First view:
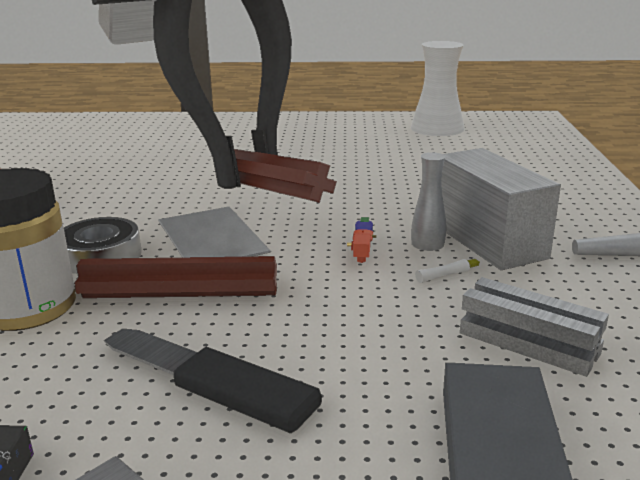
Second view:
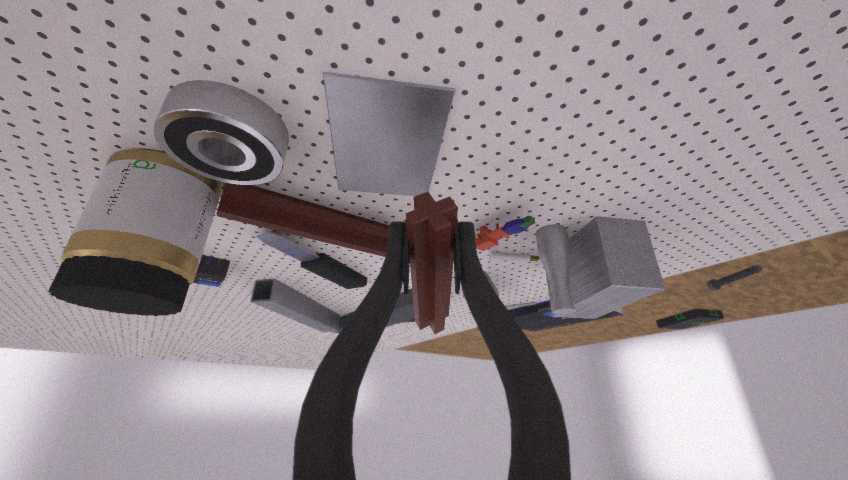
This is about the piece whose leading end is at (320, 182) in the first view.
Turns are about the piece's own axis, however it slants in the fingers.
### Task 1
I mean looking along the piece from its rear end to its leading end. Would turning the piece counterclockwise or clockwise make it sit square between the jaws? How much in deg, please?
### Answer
27 deg clockwise

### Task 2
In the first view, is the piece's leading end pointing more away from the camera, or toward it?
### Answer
toward
